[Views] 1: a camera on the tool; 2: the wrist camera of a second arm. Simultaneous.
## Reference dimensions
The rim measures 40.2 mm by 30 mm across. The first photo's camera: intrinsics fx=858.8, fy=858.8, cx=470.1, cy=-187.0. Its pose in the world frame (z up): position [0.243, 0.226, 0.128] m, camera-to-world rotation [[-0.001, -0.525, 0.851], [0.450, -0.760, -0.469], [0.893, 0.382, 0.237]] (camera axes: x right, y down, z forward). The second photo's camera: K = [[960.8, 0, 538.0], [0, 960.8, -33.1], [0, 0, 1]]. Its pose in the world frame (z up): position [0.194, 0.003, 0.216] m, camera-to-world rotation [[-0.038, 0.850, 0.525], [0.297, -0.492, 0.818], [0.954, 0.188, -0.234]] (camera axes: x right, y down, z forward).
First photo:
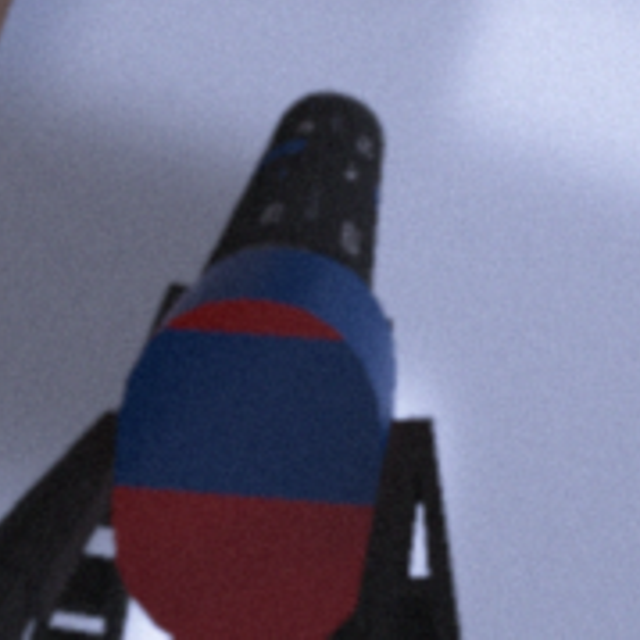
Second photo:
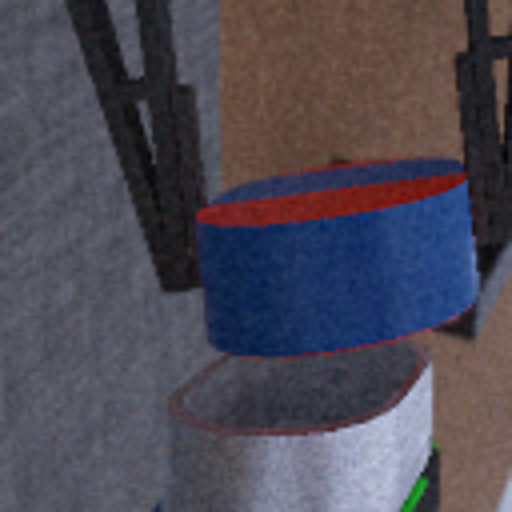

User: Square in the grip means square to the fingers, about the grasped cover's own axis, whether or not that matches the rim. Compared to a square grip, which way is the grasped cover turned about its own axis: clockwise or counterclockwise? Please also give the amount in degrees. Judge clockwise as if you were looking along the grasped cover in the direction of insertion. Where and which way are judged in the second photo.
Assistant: 3° clockwise
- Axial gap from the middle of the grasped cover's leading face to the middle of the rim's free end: 8.5 mm
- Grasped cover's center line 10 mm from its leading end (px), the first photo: (258, 448)
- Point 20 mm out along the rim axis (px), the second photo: (312, 223)
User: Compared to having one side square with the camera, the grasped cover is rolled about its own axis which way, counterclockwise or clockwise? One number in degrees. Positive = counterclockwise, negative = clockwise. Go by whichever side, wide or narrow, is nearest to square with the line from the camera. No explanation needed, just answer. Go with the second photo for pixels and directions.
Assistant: -6
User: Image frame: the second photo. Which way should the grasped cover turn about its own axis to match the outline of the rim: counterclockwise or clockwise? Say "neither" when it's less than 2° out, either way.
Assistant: Clockwise
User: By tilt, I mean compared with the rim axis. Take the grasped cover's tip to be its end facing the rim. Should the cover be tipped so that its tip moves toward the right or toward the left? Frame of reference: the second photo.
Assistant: Its tip should move toward the left.
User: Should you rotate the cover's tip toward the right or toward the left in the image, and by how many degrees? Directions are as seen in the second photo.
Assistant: Toward the left, 7°
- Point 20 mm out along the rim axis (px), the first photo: (227, 496)
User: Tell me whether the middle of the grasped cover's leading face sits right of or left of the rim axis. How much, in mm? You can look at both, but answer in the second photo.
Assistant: 5.4 mm right
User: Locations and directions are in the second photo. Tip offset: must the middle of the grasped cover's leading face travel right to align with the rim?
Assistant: No
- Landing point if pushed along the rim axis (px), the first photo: (285, 371)
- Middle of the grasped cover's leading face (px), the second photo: (350, 298)
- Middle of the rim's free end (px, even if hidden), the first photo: (252, 407)
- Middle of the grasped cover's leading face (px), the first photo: (278, 403)
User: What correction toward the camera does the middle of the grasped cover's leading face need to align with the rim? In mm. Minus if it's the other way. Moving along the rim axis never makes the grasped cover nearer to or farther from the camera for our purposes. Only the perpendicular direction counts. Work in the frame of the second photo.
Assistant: +5.0
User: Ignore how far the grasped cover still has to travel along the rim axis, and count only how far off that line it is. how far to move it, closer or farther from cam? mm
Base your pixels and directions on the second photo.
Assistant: closer, 5.0 mm
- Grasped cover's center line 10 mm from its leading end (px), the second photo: (343, 226)
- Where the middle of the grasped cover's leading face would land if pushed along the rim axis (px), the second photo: (349, 360)
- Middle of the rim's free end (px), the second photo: (308, 375)
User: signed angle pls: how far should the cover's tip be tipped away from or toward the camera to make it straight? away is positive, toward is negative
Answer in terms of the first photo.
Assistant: +2°
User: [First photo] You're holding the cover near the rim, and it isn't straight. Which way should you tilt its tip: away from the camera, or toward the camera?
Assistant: away
